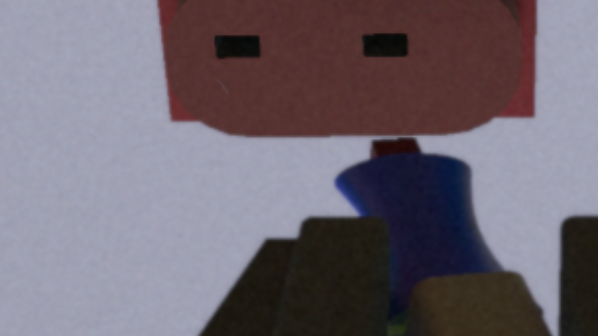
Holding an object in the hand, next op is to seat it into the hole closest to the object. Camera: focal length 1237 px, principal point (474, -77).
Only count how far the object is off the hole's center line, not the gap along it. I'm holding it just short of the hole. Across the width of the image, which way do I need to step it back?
To the left.
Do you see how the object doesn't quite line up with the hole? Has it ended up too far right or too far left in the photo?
It's ended up too far right.
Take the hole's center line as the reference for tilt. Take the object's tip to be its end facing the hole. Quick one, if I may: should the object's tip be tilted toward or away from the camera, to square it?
Toward
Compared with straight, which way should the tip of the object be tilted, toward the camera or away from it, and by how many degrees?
Toward the camera, 2°
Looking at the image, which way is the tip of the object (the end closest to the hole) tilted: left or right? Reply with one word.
left
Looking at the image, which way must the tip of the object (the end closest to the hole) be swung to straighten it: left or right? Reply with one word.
right
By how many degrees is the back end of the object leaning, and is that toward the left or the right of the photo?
15°, toward the right.
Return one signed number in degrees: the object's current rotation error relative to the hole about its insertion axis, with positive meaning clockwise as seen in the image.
6
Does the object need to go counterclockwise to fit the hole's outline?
Yes
